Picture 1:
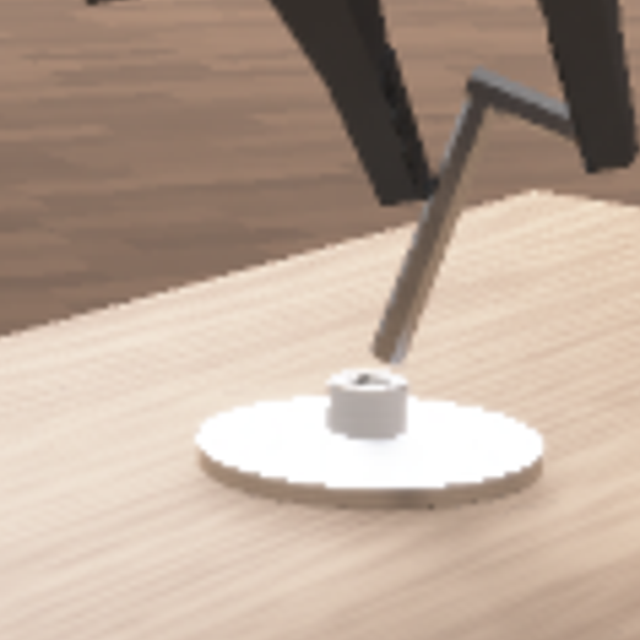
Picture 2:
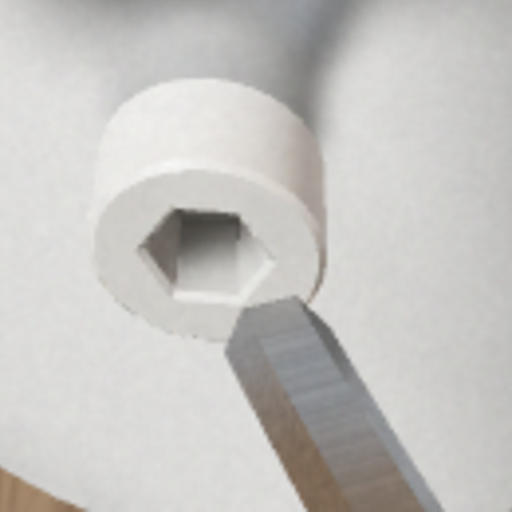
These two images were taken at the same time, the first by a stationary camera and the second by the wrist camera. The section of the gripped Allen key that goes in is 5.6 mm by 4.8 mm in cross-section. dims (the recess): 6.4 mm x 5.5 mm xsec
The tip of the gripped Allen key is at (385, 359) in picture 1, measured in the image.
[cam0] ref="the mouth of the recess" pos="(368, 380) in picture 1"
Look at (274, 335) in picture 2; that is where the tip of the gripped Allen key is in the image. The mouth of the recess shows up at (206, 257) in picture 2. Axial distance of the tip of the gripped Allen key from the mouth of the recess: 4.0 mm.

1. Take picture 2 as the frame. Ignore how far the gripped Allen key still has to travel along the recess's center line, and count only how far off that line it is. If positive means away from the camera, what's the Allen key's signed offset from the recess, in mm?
+1.6 mm

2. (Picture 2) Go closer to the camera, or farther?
Closer.

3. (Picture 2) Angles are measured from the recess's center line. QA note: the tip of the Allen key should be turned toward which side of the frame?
Right

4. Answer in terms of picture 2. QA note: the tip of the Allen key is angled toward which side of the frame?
Left

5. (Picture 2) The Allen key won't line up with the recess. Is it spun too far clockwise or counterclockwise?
It's spun 10° too far counterclockwise.

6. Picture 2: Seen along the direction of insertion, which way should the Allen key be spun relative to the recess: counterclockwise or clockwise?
It should be spun clockwise.

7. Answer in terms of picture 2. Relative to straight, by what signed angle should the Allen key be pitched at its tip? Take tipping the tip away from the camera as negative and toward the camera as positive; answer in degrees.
+7°
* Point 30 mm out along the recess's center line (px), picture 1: (374, 184)
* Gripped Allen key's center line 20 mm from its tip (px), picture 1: (431, 237)
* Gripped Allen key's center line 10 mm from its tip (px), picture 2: (339, 451)
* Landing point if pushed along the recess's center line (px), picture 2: (275, 286)
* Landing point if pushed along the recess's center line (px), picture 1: (384, 385)

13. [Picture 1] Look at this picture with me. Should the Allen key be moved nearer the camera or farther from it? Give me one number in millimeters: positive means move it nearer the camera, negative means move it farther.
-3.0 mm
